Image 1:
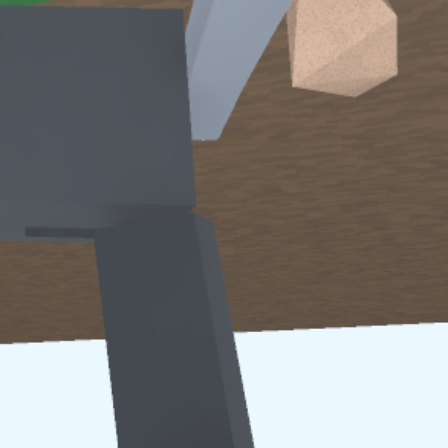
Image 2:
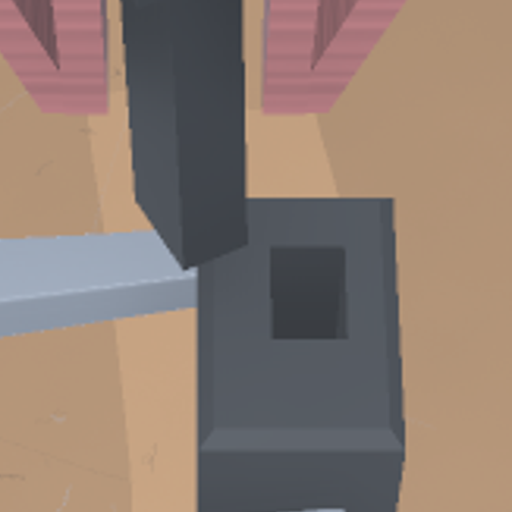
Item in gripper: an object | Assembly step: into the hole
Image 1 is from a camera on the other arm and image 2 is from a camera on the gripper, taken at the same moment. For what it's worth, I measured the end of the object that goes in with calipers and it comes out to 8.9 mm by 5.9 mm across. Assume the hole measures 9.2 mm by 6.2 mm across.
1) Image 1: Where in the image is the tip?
[153, 225]
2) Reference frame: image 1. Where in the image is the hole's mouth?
[72, 233]
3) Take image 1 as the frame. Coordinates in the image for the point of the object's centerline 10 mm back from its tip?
[172, 352]
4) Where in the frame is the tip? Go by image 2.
[190, 222]
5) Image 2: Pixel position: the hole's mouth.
[308, 292]
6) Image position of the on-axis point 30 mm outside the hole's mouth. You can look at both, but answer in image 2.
[326, 52]
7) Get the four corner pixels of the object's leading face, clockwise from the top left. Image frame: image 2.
[134, 200], [197, 174], [247, 245], [183, 271]
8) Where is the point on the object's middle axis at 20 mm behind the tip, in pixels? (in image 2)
[182, 45]
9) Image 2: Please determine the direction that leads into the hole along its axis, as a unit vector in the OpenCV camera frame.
[0.00, 0.48, 0.88]
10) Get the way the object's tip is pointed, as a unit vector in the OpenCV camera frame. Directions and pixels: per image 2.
[0.03, 0.57, 0.82]
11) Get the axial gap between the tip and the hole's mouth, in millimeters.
1 mm
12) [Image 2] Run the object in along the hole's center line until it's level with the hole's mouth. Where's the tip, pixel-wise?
[190, 227]
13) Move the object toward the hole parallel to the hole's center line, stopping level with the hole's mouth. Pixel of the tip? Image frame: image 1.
[153, 218]
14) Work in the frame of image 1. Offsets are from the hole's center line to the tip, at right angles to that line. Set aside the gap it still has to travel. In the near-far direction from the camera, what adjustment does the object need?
Move it farther from the camera.
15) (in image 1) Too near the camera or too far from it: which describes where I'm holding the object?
Too near the camera.
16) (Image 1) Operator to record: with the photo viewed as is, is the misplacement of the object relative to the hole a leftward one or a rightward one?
Rightward
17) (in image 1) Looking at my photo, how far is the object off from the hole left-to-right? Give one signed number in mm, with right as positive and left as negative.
+7 mm
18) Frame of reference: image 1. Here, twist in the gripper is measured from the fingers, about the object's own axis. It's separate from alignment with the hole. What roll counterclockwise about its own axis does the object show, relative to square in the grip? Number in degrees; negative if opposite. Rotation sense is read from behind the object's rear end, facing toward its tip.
27
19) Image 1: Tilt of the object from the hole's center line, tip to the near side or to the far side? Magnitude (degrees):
far side, 1 degree
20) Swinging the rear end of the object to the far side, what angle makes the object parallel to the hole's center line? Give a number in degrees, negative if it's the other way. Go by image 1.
1
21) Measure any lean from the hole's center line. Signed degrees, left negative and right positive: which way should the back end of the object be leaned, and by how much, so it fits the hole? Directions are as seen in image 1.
-6°
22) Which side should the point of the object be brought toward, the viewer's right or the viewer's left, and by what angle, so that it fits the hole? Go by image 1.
The viewer's right, 6°
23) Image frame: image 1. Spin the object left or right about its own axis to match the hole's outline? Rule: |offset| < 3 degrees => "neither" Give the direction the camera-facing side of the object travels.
right
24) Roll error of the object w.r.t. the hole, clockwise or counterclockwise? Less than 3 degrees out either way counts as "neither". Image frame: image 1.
counterclockwise
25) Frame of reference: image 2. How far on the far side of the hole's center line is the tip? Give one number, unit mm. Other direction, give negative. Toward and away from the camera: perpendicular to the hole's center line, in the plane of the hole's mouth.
6
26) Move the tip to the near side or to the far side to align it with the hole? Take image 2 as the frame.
near side
